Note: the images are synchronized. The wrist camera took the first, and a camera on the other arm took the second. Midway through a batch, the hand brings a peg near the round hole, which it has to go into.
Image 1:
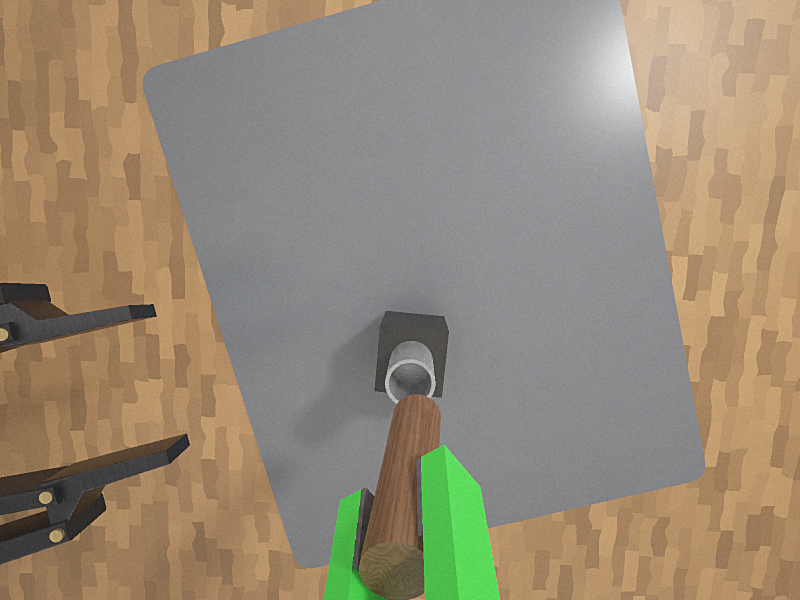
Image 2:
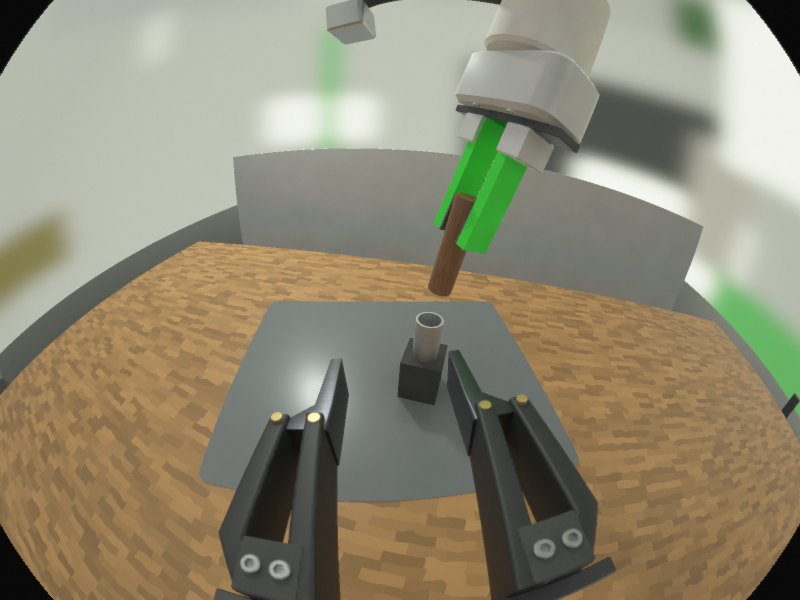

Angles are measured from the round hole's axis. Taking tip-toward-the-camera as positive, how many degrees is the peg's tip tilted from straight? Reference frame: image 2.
-4 degrees
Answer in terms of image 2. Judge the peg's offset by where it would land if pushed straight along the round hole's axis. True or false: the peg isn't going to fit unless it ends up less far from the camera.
True
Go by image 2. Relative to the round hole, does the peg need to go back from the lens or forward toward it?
Forward toward the lens, 3.4 mm.
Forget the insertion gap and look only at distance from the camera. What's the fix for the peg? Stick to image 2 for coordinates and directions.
Move it toward the camera.
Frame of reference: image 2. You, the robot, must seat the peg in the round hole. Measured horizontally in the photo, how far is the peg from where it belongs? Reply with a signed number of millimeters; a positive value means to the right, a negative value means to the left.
+4.6 mm
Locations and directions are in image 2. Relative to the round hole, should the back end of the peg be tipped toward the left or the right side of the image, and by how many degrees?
Toward the left side, 9 degrees
